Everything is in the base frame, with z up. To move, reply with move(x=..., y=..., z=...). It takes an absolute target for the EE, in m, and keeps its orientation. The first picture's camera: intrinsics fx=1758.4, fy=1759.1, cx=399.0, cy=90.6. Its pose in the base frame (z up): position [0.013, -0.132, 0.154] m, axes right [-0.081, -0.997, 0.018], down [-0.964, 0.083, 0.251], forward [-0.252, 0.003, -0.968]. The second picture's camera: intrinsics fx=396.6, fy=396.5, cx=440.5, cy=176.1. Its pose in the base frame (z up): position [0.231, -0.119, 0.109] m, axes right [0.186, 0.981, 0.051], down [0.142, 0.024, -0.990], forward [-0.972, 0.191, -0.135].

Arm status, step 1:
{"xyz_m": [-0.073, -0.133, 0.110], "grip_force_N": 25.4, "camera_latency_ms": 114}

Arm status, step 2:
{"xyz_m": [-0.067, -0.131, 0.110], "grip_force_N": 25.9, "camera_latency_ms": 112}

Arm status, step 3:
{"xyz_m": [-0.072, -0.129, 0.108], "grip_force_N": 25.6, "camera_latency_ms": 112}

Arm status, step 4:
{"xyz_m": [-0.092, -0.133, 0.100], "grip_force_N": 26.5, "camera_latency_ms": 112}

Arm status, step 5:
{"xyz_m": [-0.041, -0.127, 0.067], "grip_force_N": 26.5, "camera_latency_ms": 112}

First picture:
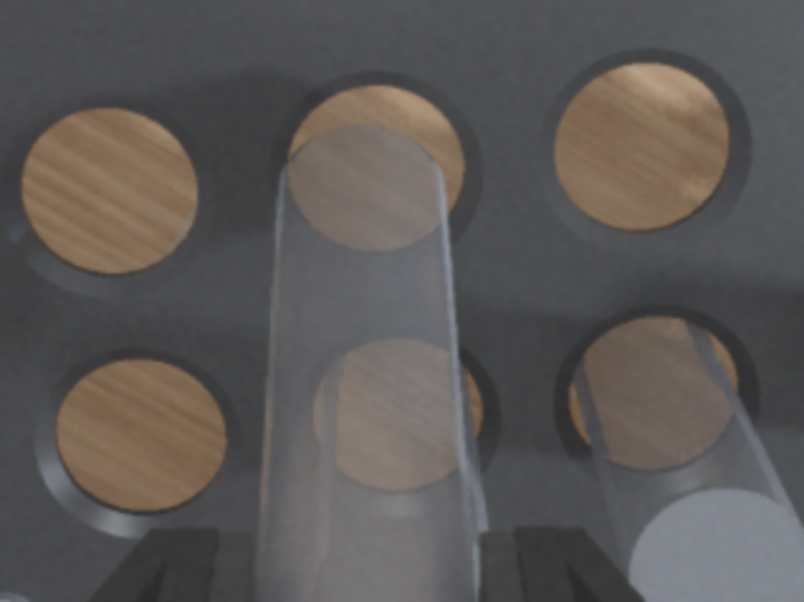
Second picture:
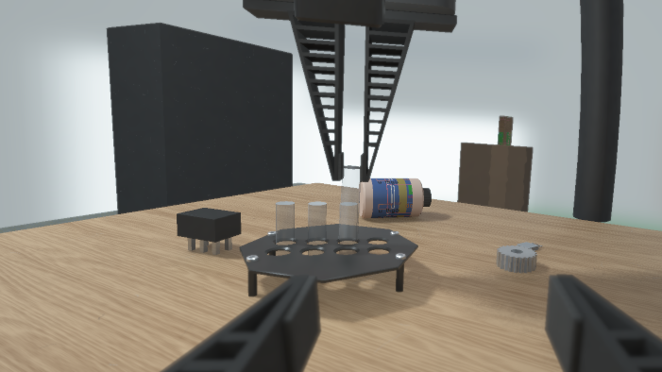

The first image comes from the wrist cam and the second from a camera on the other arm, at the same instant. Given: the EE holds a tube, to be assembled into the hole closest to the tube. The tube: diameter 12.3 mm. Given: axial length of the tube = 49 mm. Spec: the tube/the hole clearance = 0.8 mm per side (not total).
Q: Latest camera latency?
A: 112 ms

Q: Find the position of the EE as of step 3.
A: [-0.072, -0.129, 0.108]
